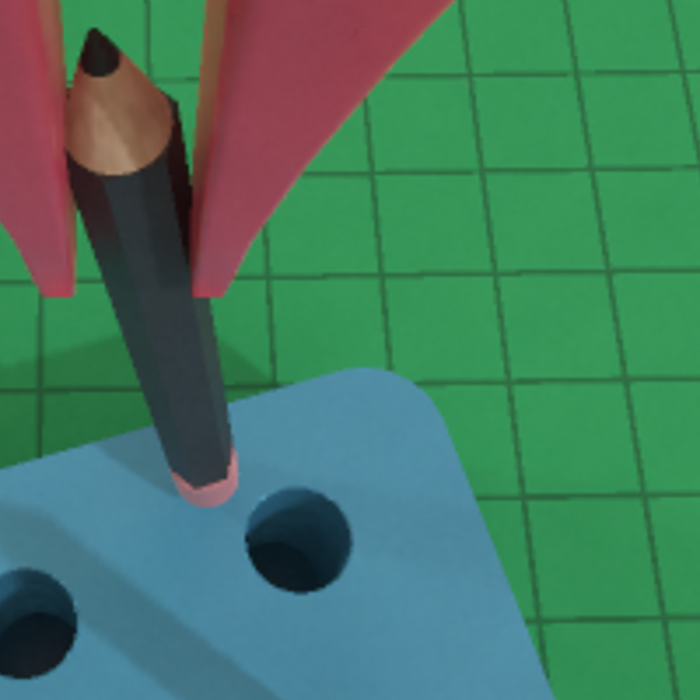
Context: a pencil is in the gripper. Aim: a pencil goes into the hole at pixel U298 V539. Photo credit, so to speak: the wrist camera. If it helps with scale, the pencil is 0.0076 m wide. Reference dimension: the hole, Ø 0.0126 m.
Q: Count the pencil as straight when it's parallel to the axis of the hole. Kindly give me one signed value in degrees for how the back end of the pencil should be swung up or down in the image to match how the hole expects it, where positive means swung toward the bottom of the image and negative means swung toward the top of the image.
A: -1.7°
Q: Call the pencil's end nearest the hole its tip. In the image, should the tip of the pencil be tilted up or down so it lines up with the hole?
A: down
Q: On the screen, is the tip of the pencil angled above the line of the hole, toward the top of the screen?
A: Yes
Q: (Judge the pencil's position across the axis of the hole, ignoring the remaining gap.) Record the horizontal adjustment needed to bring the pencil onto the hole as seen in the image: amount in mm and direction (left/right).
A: 11 mm right
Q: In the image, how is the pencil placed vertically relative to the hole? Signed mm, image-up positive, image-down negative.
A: +7 mm
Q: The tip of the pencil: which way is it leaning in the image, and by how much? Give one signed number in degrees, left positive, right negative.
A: -5.9°
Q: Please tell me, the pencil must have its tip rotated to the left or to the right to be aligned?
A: To the left.
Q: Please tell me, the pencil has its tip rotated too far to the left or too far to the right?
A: Too far to the right.
